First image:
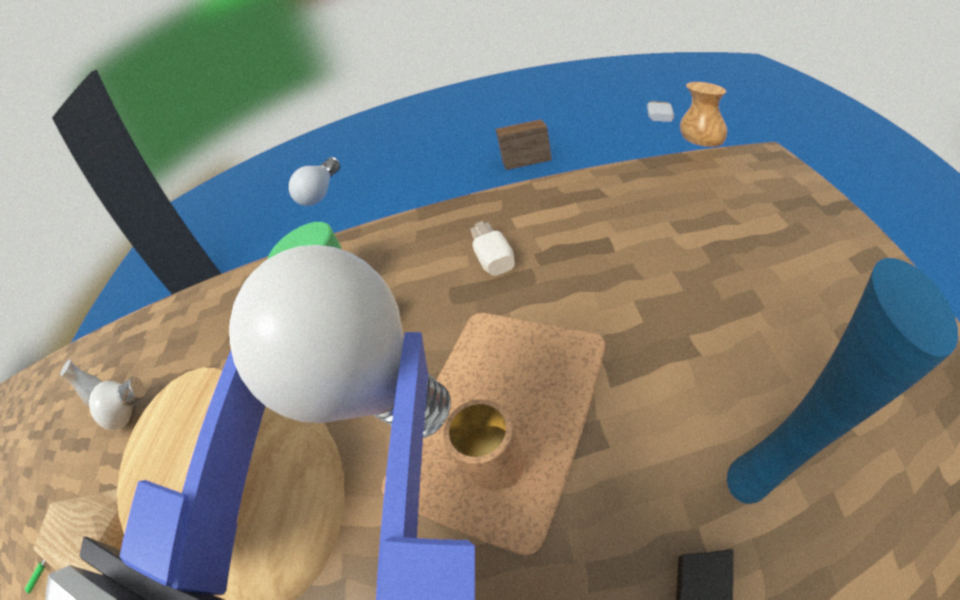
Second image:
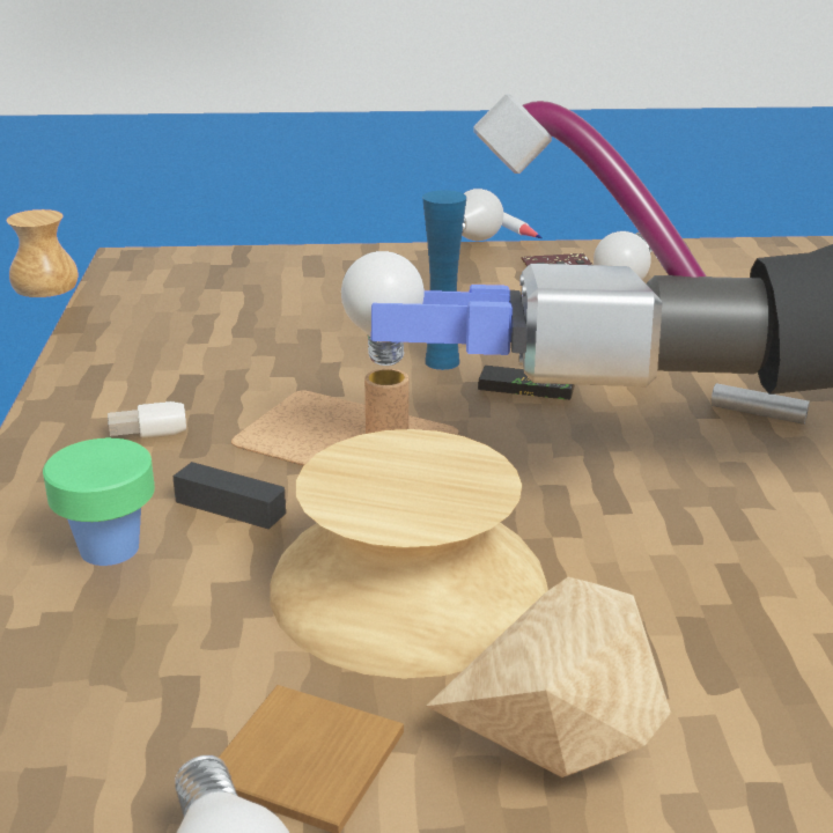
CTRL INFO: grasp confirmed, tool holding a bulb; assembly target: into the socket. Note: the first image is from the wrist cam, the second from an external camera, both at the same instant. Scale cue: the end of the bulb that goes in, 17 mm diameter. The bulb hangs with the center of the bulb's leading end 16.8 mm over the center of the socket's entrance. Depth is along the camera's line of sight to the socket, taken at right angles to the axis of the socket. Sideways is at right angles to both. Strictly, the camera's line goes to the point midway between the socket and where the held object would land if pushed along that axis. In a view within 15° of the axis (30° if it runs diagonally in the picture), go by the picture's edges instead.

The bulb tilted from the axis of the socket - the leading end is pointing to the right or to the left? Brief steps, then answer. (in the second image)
Leading end at [386, 354]
50 mm back along its center line: [381, 274]
If it were straight, that would be at [385, 254]
The difference has a component of 4.2 px to the left
At about 2.23 px/mm, that's 4.2 / 2.23 = 1.9 mm
Its top leans asin(1.9 / 50) = 2° that way, so its leading end points to the right
Answer: Right
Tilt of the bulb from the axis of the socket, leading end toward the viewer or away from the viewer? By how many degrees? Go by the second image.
20° away
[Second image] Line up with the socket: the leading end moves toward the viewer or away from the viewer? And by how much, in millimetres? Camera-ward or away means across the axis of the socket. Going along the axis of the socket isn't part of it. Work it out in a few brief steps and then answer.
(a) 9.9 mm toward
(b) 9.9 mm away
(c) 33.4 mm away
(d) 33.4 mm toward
The second image: leading end at [386, 354], socket at [386, 377]
The first image: leading end at [427, 411], socket at [477, 429]
Let g be the gap along the axis, d the offset away from the second image's camera, and s the offset to the right in the second image
s ≈ 0.0 mm
In the second image it looks 10.8 mm out along the axis: 0.9 g + 0.44 d = 10.8
In the first image it looks -9.2 mm across the axis (right is positive): 0.93 d - 0.36 s = -9.2
Solving: g = 16.8 mm, d = -9.9 mm
Answer: b
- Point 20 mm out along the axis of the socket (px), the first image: [460, 399]
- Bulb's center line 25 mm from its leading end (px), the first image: [360, 366]
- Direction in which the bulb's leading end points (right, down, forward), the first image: [0.53, 0.59, 0.61]
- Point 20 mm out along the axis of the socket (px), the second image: [386, 339]
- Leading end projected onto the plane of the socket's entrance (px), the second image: [386, 386]
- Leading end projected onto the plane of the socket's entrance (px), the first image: [445, 434]
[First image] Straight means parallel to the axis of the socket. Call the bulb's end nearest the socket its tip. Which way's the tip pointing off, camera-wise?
Toward the camera.
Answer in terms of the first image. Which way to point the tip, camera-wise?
Away from the camera.
